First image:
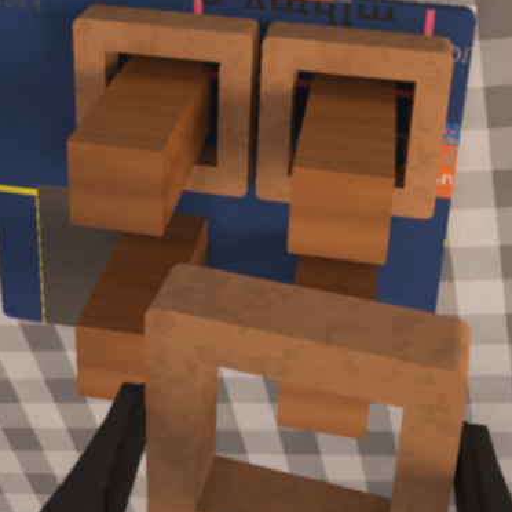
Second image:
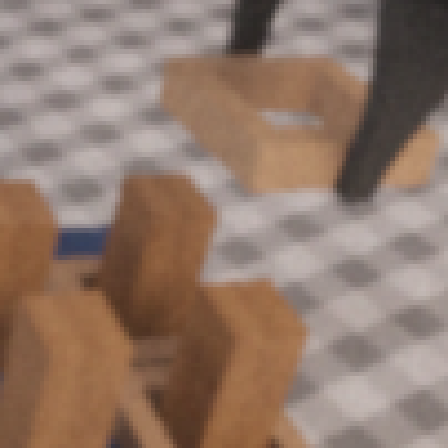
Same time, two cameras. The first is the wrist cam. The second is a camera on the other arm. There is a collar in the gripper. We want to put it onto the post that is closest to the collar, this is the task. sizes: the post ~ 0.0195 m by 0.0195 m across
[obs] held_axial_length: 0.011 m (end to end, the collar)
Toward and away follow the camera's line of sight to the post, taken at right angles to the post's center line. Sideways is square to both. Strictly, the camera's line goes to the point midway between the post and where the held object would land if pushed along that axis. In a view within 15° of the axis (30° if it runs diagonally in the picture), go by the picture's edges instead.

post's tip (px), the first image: (339, 216)
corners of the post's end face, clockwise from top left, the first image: (292, 166), (394, 178), (385, 264), (287, 252)
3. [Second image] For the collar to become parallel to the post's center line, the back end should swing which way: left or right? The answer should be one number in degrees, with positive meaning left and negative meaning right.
-4
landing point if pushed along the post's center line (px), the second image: (232, 304)
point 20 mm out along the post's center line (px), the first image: (332, 280)
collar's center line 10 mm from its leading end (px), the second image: (297, 98)
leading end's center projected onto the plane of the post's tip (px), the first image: (329, 236)
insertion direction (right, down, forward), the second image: [-0.17, 0.86, 0.47]
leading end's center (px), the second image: (286, 140)
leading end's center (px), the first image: (306, 406)
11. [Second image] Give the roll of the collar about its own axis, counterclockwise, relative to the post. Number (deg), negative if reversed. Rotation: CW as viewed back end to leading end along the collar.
0
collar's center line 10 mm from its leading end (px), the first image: (292, 460)
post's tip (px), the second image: (253, 307)
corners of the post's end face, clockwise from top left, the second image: (198, 283), (269, 277), (311, 331), (237, 339)
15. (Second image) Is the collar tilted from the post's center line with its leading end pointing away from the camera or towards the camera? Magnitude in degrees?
4° towards
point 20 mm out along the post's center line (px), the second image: (278, 236)
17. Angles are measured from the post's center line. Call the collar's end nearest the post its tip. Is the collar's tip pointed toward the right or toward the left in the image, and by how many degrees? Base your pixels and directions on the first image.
Toward the right, 6°
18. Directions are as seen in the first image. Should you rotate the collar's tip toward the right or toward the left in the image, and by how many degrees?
Toward the left, 6°
